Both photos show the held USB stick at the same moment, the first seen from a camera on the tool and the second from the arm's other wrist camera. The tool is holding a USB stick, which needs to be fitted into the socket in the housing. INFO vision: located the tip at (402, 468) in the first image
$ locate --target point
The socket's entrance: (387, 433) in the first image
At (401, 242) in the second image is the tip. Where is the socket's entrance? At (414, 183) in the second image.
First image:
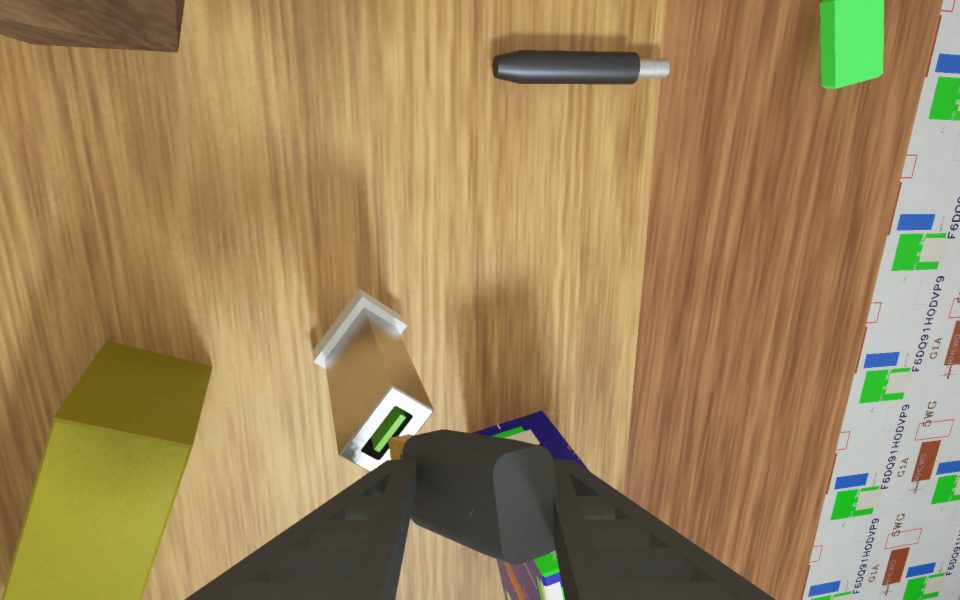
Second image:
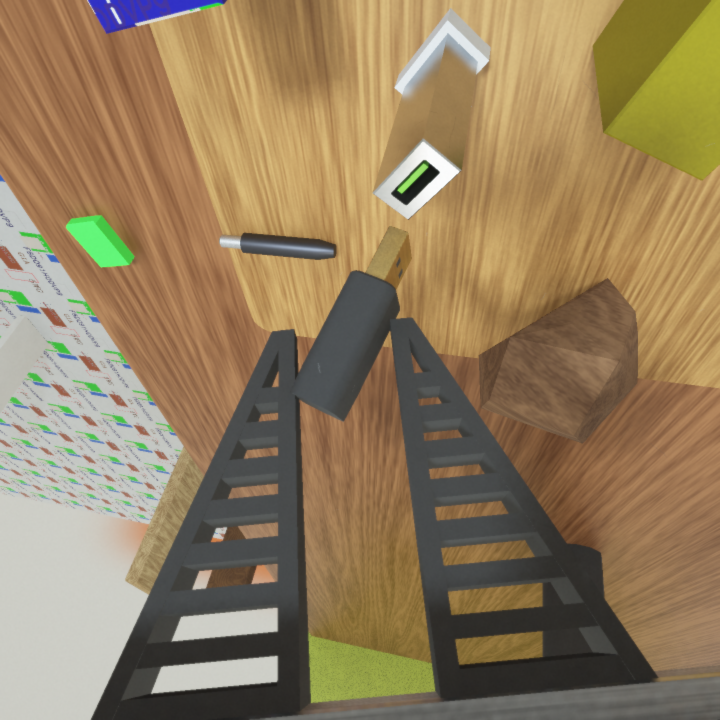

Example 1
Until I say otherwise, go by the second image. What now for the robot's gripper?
Swing the USB stick's tail end 13° right and 24° towards the camera, pivoting on its tip. Twist it 37° clockwise, as seen from its tail end. Move the USB stick 2 mm towards the camera. Then guide it straight in.
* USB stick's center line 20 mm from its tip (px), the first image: (455, 483)
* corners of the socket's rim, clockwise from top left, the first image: (395, 404), (414, 415), (379, 461), (359, 451)
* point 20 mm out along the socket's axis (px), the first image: (402, 486)
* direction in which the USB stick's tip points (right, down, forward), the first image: [-0.52, 0.09, 0.85]
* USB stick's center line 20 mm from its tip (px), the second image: (360, 322)
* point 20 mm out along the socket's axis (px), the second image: (401, 240)
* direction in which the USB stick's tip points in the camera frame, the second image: [0.44, -0.88, 0.16]
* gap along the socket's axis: 18 mm
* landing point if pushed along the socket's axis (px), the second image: (412, 192)
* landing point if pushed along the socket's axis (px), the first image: (388, 422)
